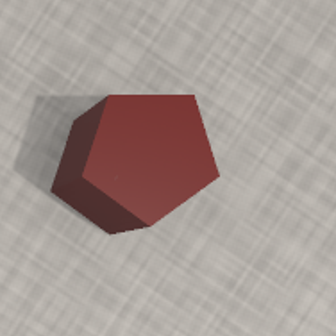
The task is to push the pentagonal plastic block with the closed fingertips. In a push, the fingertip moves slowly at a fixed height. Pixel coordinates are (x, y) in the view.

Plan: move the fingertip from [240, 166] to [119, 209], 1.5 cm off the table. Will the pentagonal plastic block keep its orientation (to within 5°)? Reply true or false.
false
